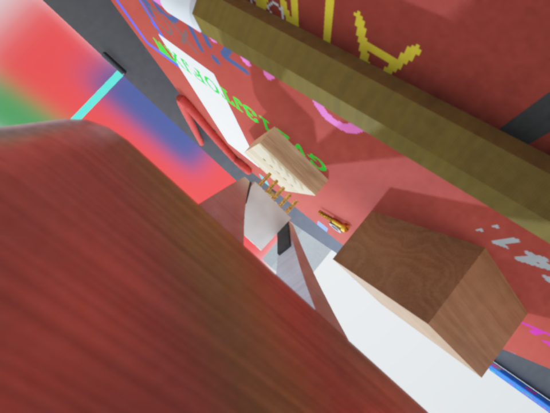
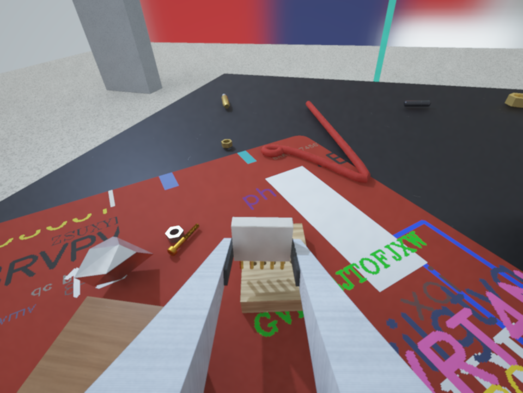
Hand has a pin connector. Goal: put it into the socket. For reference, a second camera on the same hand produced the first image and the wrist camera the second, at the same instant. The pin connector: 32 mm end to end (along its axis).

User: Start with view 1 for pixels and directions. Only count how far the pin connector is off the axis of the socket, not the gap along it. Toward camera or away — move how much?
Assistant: 5.4 mm away from the camera.

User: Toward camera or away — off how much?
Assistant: 5.4 mm toward the camera.

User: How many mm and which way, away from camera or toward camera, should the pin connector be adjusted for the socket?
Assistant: 5.4 mm away from the camera.

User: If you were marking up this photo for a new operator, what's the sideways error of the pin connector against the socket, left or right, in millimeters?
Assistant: Right, 7.5 mm

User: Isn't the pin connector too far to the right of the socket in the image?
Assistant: Yes

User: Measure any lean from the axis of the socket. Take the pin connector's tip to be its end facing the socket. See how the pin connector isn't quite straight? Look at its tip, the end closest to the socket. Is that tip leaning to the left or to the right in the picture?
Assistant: Right
